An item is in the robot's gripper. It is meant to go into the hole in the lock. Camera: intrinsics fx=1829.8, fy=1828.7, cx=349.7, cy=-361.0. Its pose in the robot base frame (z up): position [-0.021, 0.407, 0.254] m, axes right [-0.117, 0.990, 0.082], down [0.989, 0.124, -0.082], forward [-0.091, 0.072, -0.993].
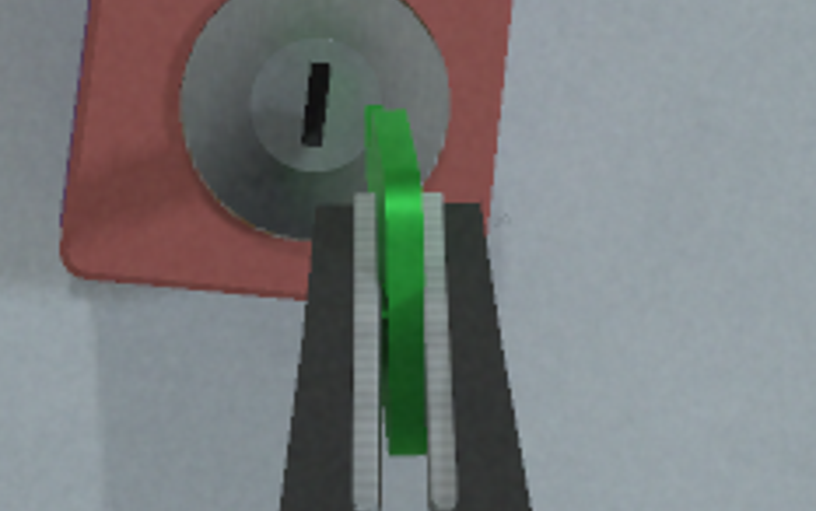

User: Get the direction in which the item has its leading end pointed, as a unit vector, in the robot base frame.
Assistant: [-0.13, 0.03, -0.99]
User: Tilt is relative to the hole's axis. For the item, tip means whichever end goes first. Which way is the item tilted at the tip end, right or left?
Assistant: Right
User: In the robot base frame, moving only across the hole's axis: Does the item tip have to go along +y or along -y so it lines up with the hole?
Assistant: -y
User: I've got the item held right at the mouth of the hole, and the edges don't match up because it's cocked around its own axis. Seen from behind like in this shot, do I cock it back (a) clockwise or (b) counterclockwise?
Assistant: a
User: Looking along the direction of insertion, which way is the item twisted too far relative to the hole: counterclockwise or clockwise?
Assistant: counterclockwise
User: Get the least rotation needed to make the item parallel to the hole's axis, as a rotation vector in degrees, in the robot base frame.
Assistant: [-2, -8, 0]
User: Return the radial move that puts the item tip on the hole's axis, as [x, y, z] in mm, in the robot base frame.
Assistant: [-0.7, -5.9, 0.0]
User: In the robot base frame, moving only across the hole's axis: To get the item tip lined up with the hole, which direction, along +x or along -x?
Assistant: -x
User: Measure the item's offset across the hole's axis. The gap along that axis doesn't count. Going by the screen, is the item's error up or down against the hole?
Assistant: The error is down on the screen.
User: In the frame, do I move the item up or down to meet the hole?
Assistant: up
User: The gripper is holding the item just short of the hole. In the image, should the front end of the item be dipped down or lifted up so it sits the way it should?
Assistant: down
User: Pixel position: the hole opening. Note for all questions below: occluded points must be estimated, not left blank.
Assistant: (316, 104)
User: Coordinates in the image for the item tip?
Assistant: (373, 128)
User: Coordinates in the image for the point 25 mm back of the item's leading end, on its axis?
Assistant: (387, 210)
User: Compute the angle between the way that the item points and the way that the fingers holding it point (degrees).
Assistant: 23
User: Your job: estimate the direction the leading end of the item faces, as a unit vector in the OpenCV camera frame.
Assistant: [-0.04, -0.05, 1.00]
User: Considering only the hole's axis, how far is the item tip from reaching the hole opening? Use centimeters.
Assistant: Unclear from nearly end-on: probably 0.00 to 1.20 cm. A side view would help.
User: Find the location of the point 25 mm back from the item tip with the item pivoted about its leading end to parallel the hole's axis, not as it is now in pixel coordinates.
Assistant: (398, 177)
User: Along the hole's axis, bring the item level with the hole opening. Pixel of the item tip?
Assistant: (367, 116)
